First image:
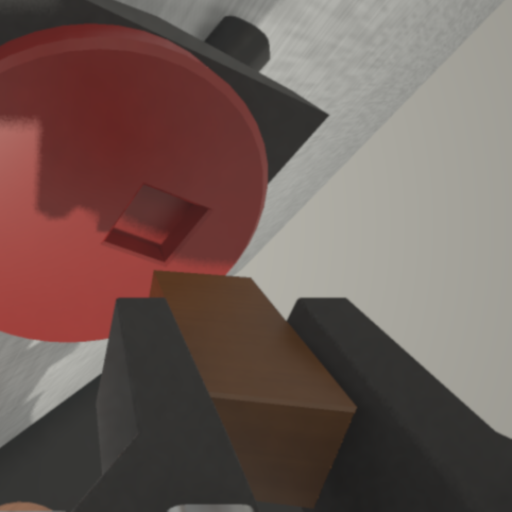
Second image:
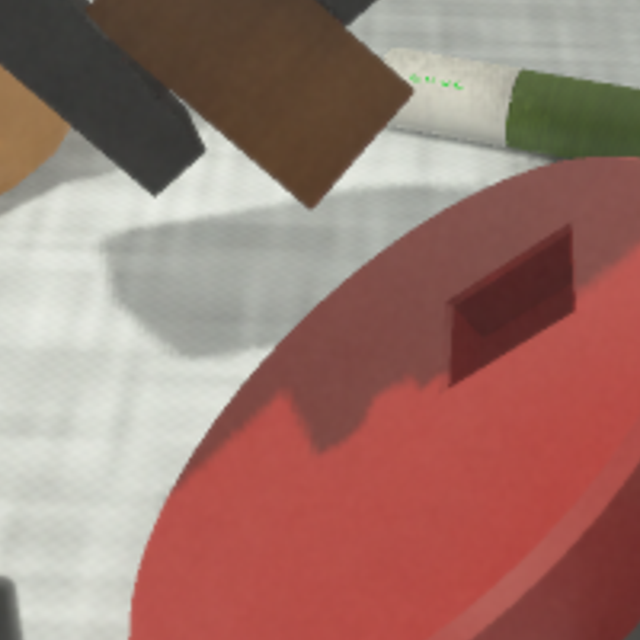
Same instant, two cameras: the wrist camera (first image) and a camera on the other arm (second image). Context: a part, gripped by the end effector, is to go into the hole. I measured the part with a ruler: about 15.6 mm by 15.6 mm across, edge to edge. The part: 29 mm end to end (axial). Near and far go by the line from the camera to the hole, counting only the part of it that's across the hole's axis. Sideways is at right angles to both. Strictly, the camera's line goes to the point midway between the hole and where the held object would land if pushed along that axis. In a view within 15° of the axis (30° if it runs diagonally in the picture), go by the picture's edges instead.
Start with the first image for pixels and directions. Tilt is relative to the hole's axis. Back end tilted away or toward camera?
toward

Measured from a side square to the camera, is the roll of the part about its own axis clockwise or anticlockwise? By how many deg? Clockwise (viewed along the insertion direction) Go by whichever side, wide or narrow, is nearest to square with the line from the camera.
clockwise, 30.9°

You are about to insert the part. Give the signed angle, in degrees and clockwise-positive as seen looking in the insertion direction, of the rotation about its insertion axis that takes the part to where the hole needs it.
+22.0°

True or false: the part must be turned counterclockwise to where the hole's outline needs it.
False
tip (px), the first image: (192, 311)
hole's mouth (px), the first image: (155, 227)
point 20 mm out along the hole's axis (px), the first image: (184, 292)
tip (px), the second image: (360, 145)
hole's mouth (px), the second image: (506, 306)
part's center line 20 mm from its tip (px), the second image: (210, 14)
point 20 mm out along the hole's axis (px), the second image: (388, 176)
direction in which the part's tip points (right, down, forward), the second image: [0.75, 0.65, 0.13]
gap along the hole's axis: 24.6 mm
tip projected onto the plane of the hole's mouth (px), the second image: (507, 306)
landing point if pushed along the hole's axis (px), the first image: (155, 228)
